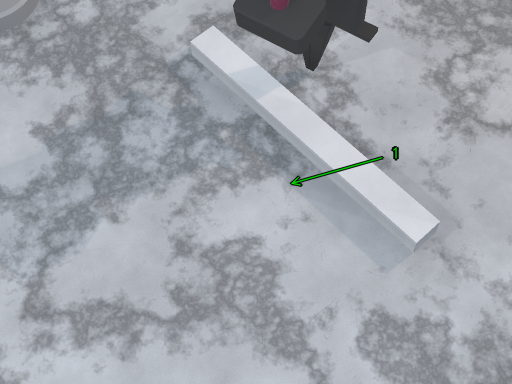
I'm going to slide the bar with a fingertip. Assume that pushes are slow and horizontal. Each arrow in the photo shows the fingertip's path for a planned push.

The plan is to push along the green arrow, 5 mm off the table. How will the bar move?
It slides, and turns clockwise by about 25° (seen from above).

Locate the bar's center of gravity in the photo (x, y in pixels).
[306, 131]
